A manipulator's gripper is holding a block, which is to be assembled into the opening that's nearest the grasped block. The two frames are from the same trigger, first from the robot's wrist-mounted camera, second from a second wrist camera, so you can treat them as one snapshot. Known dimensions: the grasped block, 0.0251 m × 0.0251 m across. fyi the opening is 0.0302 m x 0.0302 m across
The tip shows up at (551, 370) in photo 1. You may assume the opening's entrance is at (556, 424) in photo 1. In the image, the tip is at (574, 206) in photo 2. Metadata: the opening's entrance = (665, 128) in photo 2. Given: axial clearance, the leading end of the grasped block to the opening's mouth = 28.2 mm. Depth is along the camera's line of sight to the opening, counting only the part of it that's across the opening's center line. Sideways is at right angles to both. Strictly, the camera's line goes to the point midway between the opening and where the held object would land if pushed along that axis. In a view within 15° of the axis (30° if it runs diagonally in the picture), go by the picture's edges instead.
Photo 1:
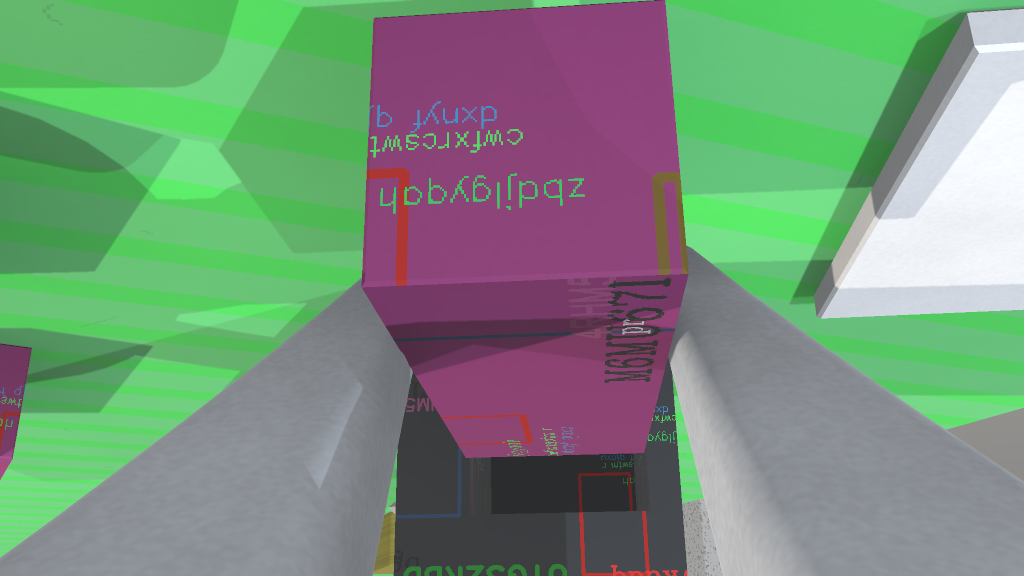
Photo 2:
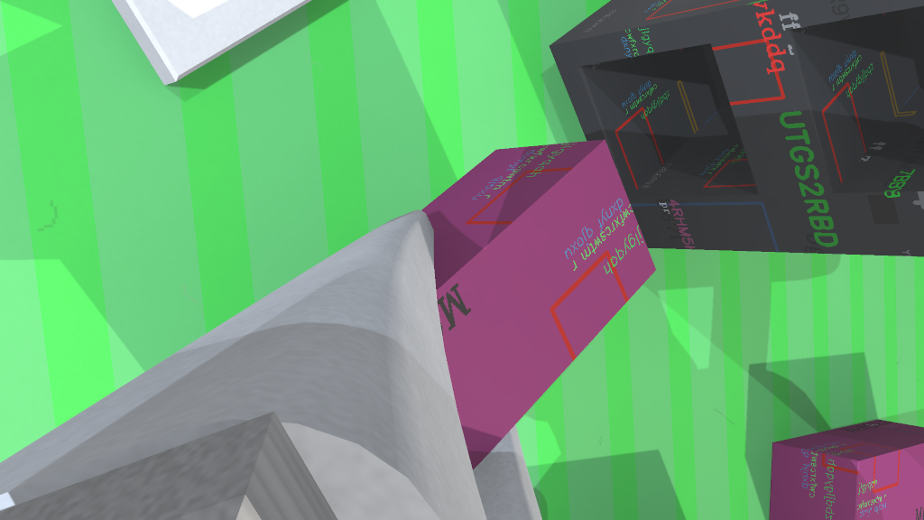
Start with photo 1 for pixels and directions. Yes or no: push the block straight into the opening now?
Yes. It's lined up and straight, so slide it straight in.
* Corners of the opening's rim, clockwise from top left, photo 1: (470, 344), (639, 338), (650, 510), (469, 514)
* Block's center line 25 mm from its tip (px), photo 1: (544, 313)
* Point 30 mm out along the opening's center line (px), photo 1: (550, 375)
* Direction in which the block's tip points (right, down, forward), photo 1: [0.09, 0.36, 0.93]
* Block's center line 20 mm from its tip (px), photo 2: (505, 272)
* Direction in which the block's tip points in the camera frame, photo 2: [0.64, -0.57, 0.52]
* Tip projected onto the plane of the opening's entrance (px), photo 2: (659, 128)
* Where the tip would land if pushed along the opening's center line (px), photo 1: (557, 417)
